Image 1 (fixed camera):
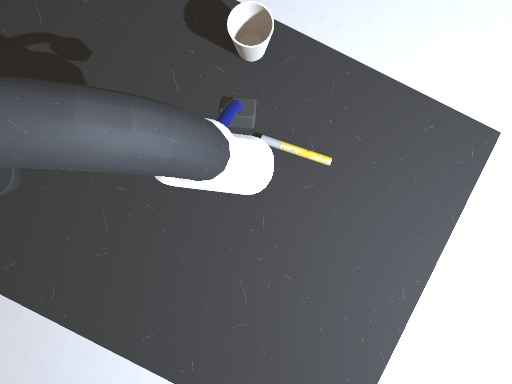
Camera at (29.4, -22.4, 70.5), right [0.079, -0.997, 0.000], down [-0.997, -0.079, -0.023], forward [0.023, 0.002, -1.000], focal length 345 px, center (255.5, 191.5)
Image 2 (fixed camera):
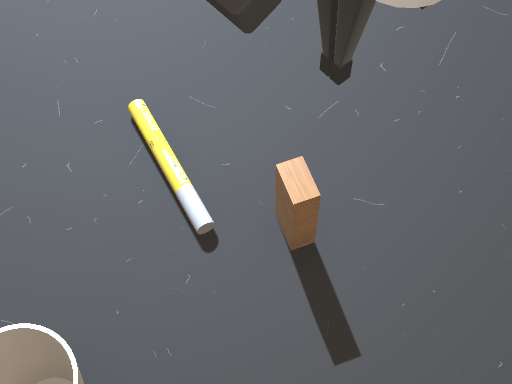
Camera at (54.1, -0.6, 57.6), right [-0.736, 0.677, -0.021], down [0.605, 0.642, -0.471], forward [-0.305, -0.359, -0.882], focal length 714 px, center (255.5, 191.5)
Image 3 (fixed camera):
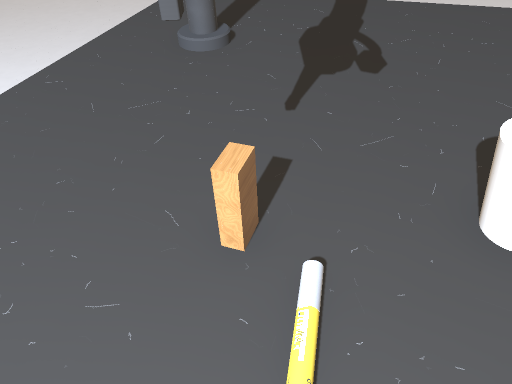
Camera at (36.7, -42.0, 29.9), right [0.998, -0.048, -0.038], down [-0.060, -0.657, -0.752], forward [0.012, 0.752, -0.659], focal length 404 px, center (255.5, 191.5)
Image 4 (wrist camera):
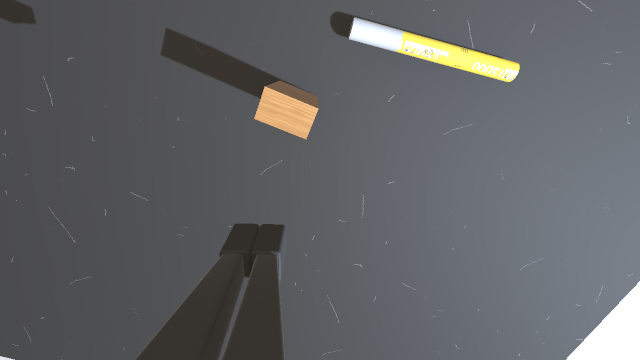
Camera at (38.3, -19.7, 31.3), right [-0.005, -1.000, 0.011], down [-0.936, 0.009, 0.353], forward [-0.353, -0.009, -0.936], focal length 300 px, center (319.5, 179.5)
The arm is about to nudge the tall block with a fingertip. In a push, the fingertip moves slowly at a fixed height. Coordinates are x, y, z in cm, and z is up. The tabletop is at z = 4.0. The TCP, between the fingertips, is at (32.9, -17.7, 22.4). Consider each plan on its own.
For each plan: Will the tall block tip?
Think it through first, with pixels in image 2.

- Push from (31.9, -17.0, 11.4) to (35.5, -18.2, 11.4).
Center of mass: (296, 205)
Path: (339, 162) to (294, 181)
The push is 7.4 cm up, and the edge of the base is 1.1 cm past the center of mass.
Tipping takes table friction over about 0.1, and most tables have more.
Answer: Yes.

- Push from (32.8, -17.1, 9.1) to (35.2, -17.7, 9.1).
Center of mass: (296, 205)
Path: (327, 184) to (300, 198)
The push is 5.1 cm up, and the edge of the base is 1.1 cm past the center of mass.
Tipping takes table friction over about 0.2, and most tables have more.
Answer: Yes.
